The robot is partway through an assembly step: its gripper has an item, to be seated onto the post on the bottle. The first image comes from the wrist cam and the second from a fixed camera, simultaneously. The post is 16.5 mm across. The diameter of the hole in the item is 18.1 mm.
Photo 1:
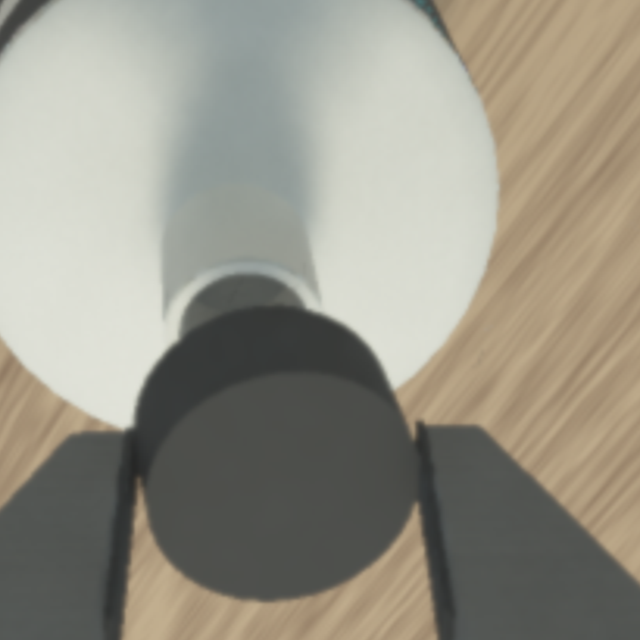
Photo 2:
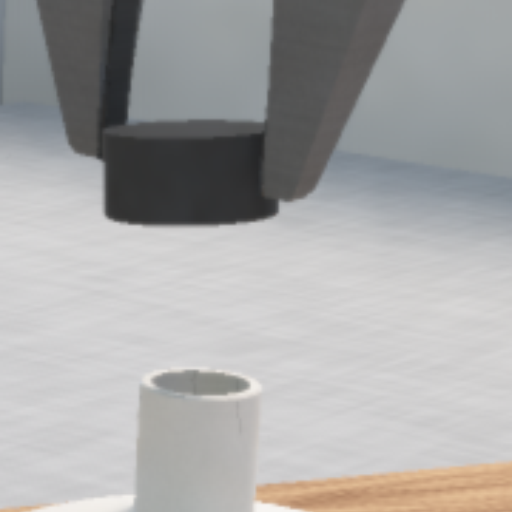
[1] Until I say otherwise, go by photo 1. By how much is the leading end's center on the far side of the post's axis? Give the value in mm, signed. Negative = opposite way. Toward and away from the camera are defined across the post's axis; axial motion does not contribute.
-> -4

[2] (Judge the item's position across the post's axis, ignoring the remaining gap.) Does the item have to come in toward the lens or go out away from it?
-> out

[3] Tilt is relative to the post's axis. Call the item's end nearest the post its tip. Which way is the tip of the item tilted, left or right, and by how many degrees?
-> Left, 5 degrees

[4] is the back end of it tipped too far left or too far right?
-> right
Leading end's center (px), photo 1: (262, 419)
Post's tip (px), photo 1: (245, 333)
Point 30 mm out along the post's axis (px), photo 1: (267, 503)
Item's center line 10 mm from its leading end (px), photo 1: (281, 484)
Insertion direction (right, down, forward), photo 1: [-0.08, -0.59, 0.80]
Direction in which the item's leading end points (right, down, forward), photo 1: [-0.16, -0.59, 0.79]
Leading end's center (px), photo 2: (191, 214)
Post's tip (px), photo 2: (200, 382)
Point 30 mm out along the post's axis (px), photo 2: (212, 162)
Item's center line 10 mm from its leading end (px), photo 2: (190, 138)
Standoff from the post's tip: 24 mm
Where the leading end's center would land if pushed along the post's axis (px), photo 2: (182, 388)
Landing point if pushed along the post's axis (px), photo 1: (245, 293)

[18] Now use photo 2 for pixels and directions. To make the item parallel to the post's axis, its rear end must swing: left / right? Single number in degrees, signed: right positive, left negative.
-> 4

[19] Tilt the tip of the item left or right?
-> Left
